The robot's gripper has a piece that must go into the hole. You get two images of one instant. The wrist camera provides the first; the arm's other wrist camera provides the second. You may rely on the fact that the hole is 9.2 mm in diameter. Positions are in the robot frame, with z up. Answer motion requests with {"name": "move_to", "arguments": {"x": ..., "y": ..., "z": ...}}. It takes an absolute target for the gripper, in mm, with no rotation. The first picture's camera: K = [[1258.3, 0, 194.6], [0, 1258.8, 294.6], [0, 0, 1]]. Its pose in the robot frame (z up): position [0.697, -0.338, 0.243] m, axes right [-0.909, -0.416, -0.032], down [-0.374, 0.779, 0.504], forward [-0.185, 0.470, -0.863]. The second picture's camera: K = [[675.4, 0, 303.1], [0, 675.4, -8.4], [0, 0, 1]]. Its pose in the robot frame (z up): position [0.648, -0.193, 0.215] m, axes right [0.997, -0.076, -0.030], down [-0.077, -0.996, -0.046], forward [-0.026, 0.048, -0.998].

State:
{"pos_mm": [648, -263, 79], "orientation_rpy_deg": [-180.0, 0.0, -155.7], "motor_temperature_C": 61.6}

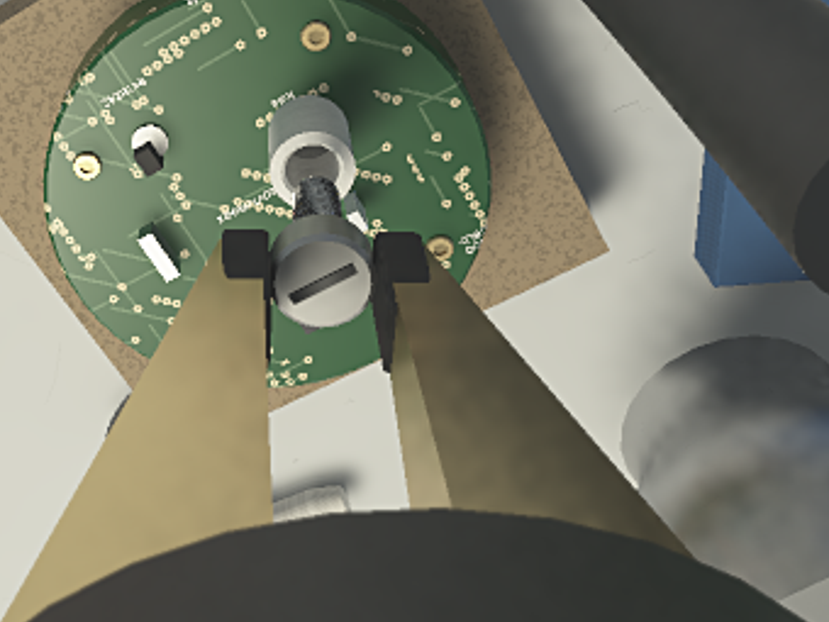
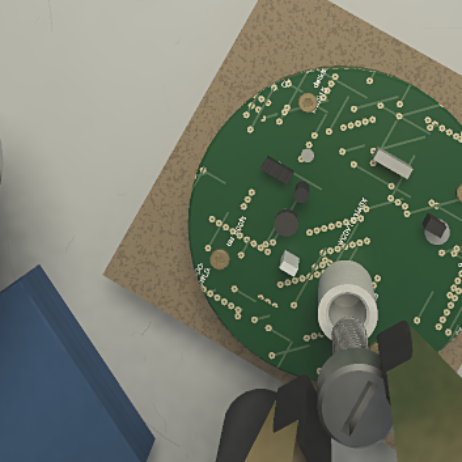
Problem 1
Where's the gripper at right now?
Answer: [648, -263, 79]
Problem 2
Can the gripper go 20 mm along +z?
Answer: {"name": "move_to", "arguments": {"x": 648, "y": -263, "z": 99}}
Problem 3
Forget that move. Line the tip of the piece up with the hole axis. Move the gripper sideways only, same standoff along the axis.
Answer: {"name": "move_to", "arguments": {"x": 648, "y": -263, "z": 79}}
